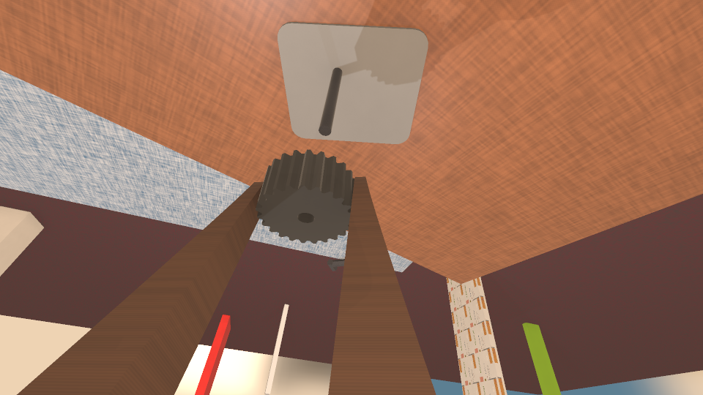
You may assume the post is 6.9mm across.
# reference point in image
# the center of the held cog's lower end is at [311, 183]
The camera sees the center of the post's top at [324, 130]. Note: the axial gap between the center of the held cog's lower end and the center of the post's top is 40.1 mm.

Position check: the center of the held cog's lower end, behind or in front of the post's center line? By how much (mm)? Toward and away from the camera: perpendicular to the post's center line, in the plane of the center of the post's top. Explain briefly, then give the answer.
Leading end at [311, 183], post at [324, 130]
Gap along the axis ≈ 40.1 mm
Pushed straight on, it lands at [323, 129]
Its miss has a component of 0.8 px toward the viewer
Scale that way ≈ 1.49 px/mm
Offset = 0.8 / 1.49 = 0.5 mm
=> in front, 0.5 mm

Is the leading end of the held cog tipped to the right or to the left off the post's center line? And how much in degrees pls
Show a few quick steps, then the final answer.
Leading end at [311, 183]
10 mm back along its center line: [308, 200]
If it were straight, that would be at [307, 200]
The difference has a component of 1.1 px to the right
At about 2.35 px/mm, that's 1.1 / 2.35 = 0.5 mm
Its back end leans asin(0.5 / 10) = 3° that way, so its leading end points to the left
=> left, 3°

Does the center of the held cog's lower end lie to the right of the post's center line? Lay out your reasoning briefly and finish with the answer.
Leading end at [311, 183], post at [324, 130]
Gap along the axis ≈ 40.1 mm
Pushed straight on, it lands at [323, 129]
Its miss has a component of 1.9 px to the left
Scale that way ≈ 1.87 px/mm
Offset = 1.9 / 1.87 = 1.0 mm
=> no
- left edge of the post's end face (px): [318, 129]
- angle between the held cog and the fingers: 18°
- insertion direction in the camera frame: [0.07, -0.76, 0.65]
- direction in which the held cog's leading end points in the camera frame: [0.03, -0.77, 0.64]
